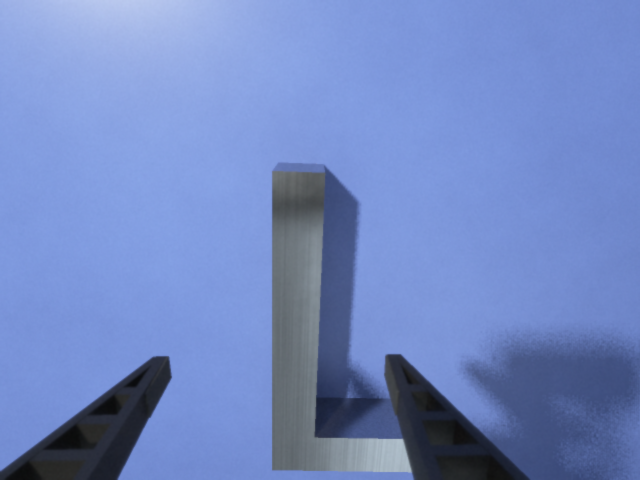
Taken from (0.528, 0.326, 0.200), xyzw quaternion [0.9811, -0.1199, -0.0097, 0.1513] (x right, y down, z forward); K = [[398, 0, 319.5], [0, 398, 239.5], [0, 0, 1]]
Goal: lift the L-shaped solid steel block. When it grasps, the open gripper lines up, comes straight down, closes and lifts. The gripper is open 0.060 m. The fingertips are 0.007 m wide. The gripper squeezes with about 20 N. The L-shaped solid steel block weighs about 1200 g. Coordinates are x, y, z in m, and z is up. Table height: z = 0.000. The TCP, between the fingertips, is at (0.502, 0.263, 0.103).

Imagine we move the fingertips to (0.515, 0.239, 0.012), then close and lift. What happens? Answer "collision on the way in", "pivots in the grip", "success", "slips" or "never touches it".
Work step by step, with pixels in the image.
Open fingertips: (270, 292) and (386, 291)
Their height above the table: 0.012 m
Way in: clear.
The fingers overlap it by 0.020 m from their tips.
Width at the pads: 0.023 m
Once gripped, the pads press on it about 10° from head-on.
Weight: about 1200 g
Center of mass: (316, 355), 0.036 m horizontally from the middle of where it's gripped
That's more twist than the pads can resist.
Answer: pivots in the grip
